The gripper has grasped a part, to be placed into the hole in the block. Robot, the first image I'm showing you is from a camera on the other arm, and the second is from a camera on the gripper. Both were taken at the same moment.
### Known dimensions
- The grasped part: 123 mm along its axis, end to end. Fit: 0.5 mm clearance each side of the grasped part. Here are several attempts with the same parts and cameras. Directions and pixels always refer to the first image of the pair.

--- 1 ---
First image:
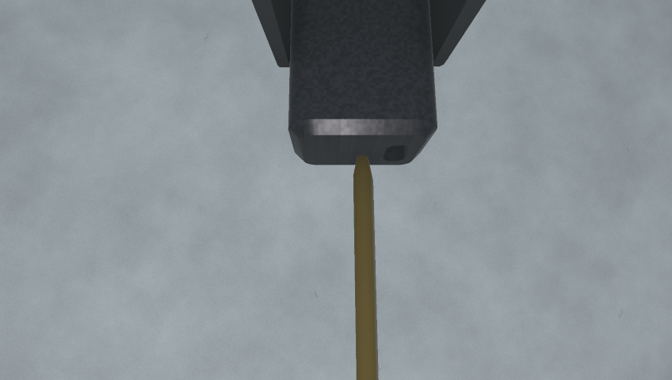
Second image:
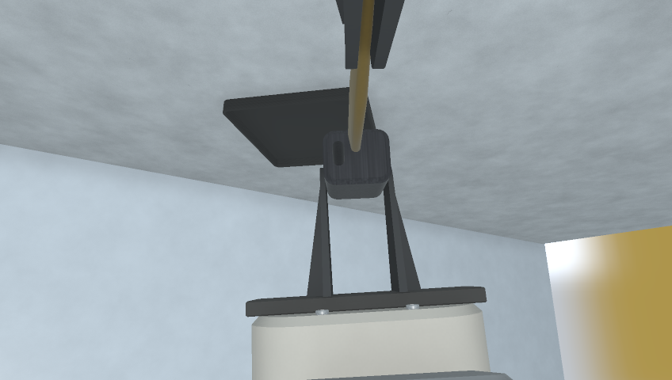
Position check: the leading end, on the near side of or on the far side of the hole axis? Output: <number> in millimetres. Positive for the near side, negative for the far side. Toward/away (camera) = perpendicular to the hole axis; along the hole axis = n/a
-2.6
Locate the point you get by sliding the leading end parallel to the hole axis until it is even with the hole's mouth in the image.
(363, 158)

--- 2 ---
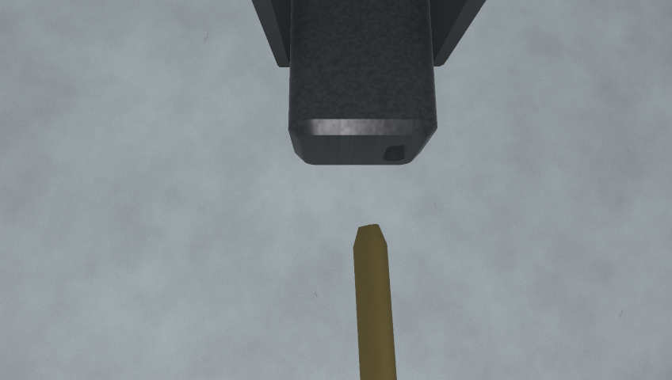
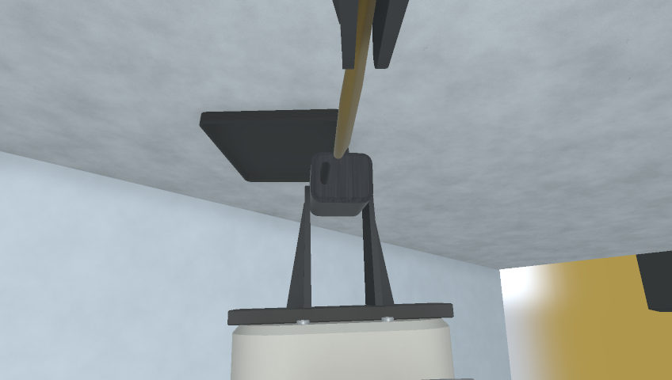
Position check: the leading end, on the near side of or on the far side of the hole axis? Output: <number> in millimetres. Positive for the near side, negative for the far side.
-4.0
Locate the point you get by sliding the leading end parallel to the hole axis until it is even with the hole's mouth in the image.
(366, 160)
